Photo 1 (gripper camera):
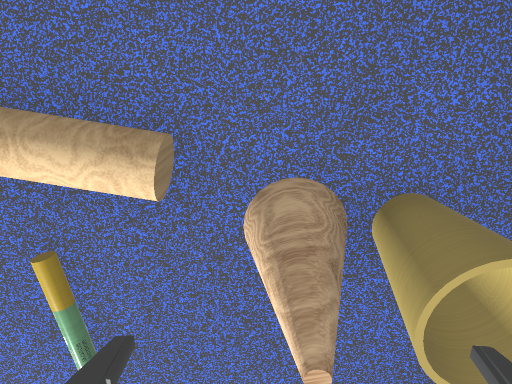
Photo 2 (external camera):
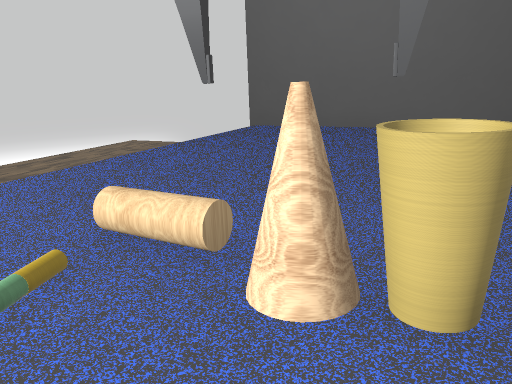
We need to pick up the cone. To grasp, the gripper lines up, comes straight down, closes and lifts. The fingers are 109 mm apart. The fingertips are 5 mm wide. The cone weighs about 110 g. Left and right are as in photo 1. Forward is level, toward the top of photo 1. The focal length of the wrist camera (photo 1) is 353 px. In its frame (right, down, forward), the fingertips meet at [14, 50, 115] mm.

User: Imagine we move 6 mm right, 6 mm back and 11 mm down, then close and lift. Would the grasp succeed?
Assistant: No
